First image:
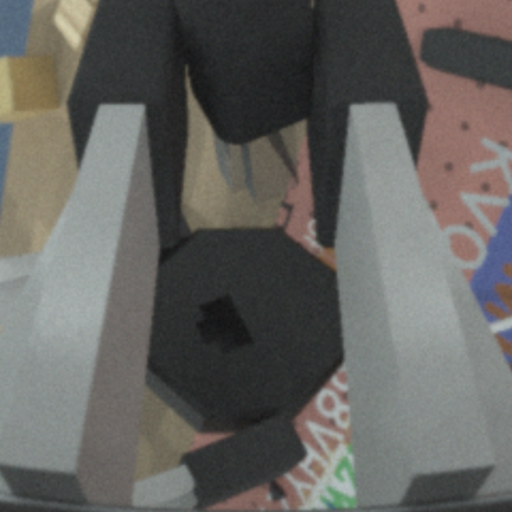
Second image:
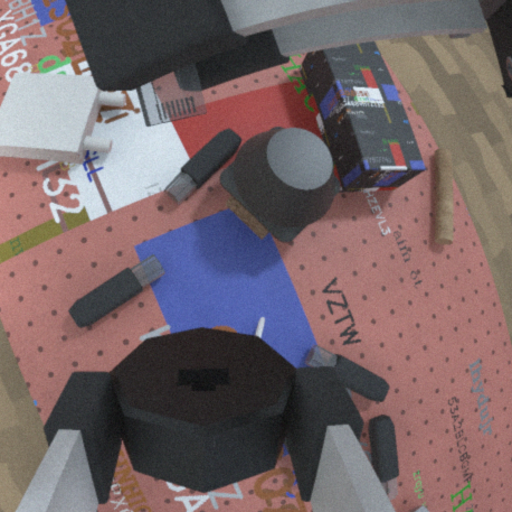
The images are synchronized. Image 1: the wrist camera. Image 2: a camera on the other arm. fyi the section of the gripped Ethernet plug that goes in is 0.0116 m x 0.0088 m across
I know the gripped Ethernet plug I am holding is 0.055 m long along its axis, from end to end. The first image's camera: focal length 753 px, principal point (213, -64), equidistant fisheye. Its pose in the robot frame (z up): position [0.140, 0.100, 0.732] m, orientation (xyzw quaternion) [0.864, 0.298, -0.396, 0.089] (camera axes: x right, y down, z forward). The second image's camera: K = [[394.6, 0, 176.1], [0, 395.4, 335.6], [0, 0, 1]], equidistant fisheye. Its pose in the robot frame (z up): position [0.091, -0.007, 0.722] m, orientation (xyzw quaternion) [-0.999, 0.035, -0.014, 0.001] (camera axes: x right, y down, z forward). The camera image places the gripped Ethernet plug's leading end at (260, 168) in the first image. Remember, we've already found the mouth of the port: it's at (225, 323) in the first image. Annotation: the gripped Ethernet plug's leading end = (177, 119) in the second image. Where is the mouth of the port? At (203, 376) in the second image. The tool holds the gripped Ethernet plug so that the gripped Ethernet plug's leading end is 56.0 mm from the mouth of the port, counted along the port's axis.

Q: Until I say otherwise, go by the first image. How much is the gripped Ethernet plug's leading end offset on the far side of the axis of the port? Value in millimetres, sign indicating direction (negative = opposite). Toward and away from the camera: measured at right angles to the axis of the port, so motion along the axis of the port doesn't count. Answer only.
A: 4.3
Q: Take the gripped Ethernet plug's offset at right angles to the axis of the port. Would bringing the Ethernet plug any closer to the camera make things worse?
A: No
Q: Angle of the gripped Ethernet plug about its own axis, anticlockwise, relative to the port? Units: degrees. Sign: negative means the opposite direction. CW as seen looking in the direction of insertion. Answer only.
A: -2
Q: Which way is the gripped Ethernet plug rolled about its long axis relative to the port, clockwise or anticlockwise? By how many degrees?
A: Clockwise, 2°
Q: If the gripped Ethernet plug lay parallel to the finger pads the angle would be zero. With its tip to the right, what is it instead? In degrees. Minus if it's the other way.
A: 5
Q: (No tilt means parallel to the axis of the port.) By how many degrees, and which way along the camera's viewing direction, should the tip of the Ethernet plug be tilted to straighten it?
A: 5° away from the camera
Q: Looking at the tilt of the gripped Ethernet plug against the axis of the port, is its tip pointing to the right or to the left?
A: Right
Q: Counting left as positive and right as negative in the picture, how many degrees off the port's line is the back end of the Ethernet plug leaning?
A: 11°
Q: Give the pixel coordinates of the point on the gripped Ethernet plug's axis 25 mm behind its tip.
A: (245, 42)
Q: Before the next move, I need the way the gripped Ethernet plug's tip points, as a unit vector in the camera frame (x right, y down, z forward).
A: [0.11, 0.82, 0.56]
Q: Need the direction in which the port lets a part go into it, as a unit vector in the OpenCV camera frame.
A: [-0.06, 0.75, 0.65]
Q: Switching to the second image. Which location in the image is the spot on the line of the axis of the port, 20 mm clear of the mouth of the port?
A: (201, 295)
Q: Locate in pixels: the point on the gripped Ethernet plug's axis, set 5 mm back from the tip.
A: (171, 95)
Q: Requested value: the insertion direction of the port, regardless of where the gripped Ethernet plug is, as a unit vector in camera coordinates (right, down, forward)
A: [0.05, 0.89, 0.46]
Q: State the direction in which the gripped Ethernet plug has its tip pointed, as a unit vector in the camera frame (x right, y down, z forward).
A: [0.23, 0.82, 0.53]
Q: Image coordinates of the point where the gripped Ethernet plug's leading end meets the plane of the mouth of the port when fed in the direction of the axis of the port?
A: (189, 370)
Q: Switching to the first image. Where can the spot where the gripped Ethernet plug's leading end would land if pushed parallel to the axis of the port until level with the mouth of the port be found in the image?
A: (230, 305)
